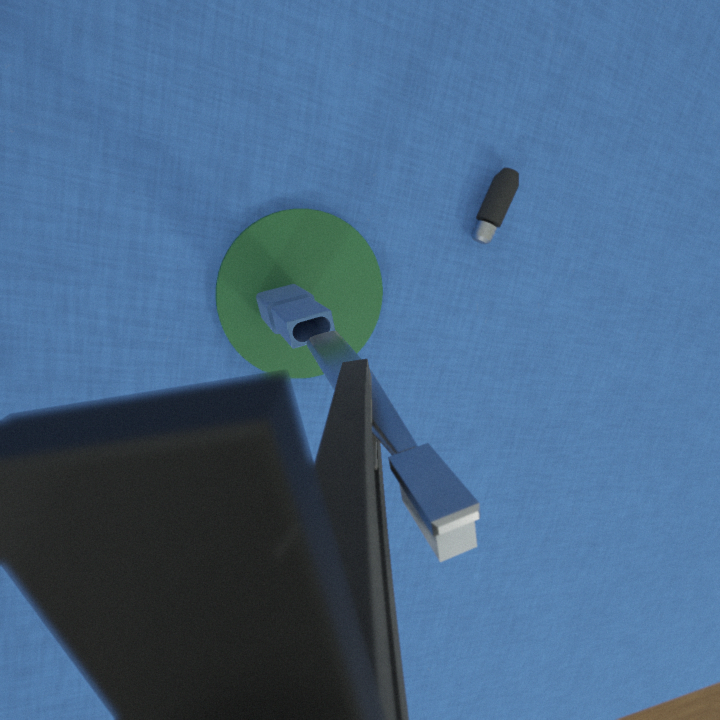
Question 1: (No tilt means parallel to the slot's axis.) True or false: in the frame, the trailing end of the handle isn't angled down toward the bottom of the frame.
False
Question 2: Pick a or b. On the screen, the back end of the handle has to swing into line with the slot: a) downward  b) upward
b
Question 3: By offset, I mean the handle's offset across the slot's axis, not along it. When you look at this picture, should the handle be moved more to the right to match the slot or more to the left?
left
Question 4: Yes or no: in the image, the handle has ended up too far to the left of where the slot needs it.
No
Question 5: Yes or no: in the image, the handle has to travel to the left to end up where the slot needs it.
Yes
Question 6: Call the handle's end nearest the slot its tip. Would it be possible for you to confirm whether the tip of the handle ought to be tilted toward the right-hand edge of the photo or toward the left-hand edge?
It ought to be tilted toward the left-hand edge.
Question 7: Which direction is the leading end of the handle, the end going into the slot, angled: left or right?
right
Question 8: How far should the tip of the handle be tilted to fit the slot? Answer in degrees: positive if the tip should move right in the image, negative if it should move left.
-4°
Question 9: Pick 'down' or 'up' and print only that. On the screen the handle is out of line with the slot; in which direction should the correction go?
up
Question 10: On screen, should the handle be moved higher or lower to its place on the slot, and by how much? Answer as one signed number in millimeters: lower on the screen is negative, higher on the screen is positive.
+2 mm
